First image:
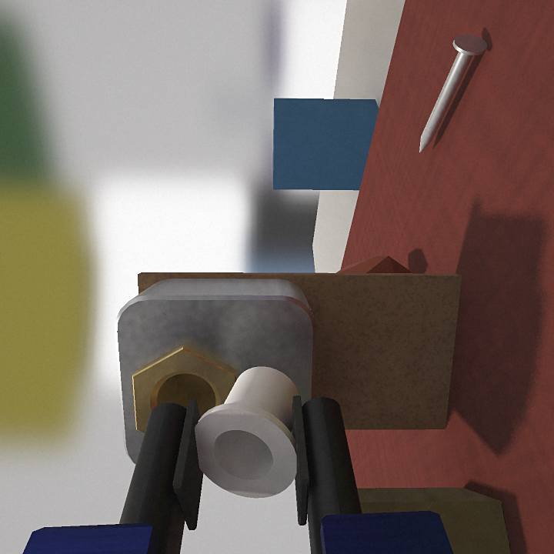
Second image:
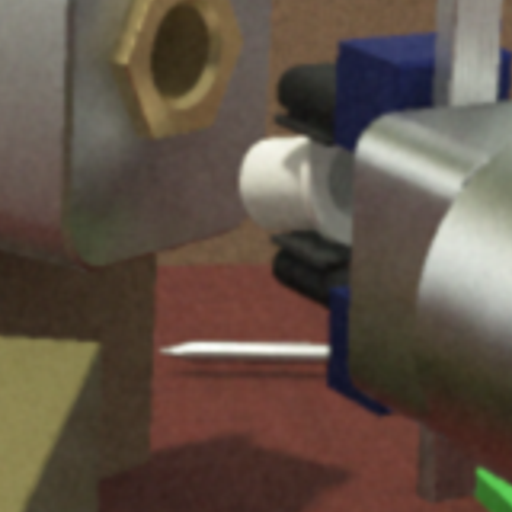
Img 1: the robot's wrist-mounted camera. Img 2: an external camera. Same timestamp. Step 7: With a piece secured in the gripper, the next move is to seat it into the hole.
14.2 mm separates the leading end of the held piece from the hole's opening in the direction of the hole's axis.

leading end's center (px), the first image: [266, 395]
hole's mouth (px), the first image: [185, 403]
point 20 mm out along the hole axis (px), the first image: [168, 443]
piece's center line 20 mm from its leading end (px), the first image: [244, 451]
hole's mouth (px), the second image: [186, 52]
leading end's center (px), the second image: [273, 185]
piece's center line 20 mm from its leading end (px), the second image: [348, 182]
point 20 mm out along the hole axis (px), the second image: [272, 70]
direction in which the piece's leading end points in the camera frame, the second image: [-0.83, -0.01, 0.56]
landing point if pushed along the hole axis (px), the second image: [214, 172]
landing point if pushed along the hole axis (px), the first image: [266, 372]

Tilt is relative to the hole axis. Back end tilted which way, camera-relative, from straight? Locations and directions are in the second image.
Toward the camera.

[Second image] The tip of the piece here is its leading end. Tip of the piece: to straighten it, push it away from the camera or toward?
Toward

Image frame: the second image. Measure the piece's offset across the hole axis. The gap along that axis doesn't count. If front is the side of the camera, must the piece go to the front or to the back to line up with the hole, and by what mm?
To the front, 16.6 mm.

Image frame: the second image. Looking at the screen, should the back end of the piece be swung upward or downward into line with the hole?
downward

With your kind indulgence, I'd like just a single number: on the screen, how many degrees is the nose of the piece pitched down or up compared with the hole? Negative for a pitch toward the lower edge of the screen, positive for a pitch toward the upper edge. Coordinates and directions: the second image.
-11.0°

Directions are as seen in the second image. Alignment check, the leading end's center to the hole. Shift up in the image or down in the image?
up

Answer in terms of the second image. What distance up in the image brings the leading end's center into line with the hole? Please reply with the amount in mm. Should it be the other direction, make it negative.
21.6

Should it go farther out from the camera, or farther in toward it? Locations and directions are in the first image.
Farther out from the camera, 15.8 mm.

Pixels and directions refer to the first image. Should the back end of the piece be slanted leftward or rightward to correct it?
It should be slanted rightward.

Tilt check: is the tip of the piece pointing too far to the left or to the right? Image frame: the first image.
right
